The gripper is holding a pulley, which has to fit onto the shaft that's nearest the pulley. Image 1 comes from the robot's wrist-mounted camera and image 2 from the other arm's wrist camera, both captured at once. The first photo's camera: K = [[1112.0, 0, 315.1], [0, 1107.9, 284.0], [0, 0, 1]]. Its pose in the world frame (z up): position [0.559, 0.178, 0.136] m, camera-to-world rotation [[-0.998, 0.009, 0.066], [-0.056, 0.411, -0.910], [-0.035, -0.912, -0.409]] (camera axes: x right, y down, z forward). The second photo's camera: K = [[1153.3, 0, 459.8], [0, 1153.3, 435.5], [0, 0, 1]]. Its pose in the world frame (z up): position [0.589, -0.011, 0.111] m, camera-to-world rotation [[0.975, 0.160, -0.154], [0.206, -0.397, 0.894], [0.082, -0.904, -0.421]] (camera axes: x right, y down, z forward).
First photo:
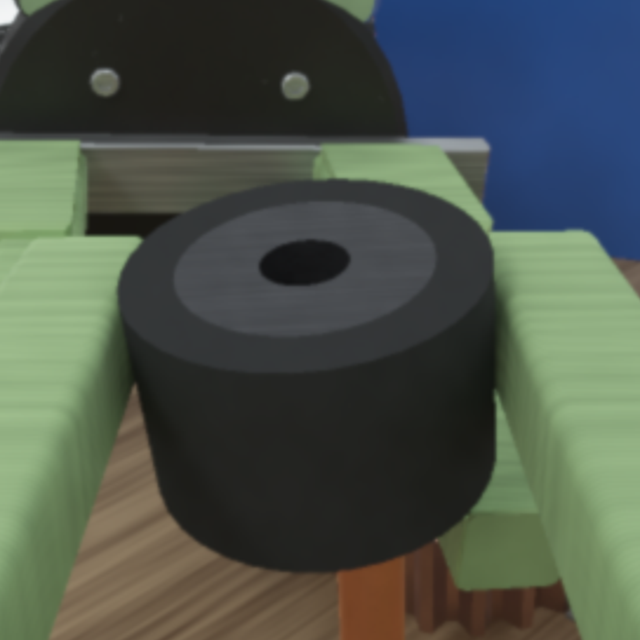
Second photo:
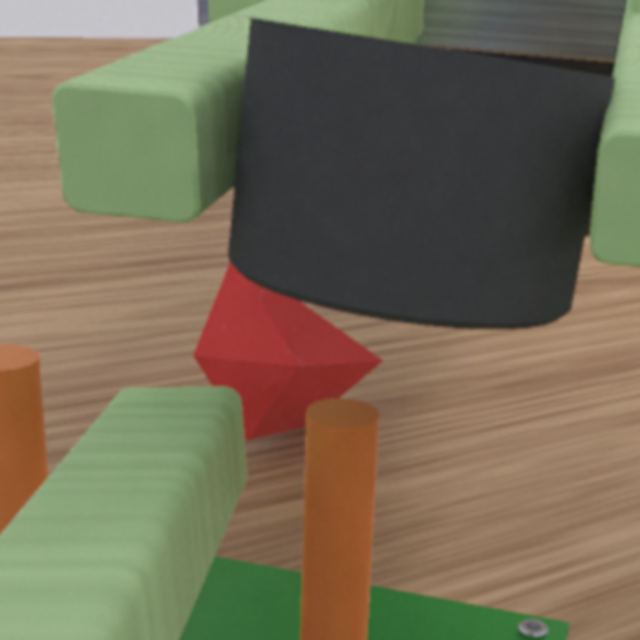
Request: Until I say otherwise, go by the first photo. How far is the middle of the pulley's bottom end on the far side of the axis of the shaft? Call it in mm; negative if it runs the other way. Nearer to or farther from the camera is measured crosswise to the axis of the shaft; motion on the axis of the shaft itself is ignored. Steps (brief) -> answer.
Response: The first photo: leading end at (326, 454), shaft at (370, 535)
The second photo: leading end at (401, 285), shaft at (343, 412)
Let g be the gap along the axis, d the offset away from the first photo's camera, and s the offset to the right in the first photo
s ≈ -4.2 mm
In the first photo it looks 7.6 mm out along the axis: 0.8 g + 0.6 d + 0.01 s = 7.6
In the second photo it looks 12.0 mm out along the axis: 0.91 g - 0.4 d + 0.1 s = 12.0
Solving: g = 12.1 mm, d = -3.4 mm
Answer: -3.4
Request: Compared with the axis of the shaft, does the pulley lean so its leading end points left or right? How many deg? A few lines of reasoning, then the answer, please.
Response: Leading end at (326, 454)
20 mm back along its center line: (305, 274)
If it were straight, that would be at (318, 260)
The difference has a component of 12.8 px left
At about 11.57 px/mm, that's 12.8 / 11.57 = 1.1 mm
Its tail end leans asin(1.1 / 20) = 3° that way, so its leading end points right
Answer: 3 degrees right
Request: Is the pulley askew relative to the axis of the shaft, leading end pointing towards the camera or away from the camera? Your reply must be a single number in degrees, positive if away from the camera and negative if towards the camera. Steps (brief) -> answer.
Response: Leading end at (326, 454)
20 mm back along its center line: (305, 274)
If it were straight, that would be at (318, 260)
The difference has a component of 11.5 px towards the camera
At about 4.57 px/mm, that's 11.5 / 4.57 = 2.5 mm
Its tail end leans asin(2.5 / 20) = 7° that way, so its leading end points away from the camera
Answer: 7
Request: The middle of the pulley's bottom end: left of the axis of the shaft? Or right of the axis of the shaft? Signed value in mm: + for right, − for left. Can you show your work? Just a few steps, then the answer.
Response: Leading end at (326, 454), shaft at (370, 535)
Gap along the axis ≈ 12.2 mm
Pushed straight on, it lands at (329, 557)
Its miss has a component of 41.3 px left
Scale that way ≈ 9.94 px/mm
Offset = 41.3 / 9.94 = 4.2 mm
Answer: -4.2
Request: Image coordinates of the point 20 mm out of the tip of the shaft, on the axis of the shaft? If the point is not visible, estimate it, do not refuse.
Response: (367, 363)
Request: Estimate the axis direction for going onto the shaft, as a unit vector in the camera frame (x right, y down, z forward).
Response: [0.04, 0.91, 0.41]
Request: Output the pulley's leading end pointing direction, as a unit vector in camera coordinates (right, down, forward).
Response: [0.09, 0.85, 0.52]
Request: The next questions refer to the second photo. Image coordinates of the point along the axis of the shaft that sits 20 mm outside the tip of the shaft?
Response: (352, 205)
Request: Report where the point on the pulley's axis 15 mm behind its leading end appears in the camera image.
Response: (424, 120)
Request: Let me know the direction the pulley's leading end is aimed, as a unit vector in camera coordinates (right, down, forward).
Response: [-0.16, 0.94, 0.31]
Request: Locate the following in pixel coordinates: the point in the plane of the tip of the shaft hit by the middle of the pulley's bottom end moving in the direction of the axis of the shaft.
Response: (393, 405)
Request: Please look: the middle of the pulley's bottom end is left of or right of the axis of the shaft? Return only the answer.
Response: Right
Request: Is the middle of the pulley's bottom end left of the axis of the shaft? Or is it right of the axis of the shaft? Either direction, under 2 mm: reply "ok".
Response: Right
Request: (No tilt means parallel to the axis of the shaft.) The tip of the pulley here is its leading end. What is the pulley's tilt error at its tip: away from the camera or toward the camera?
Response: The tip is off by 6° toward the camera.
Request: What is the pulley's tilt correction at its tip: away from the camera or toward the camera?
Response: The tip needs 6° away from the camera.
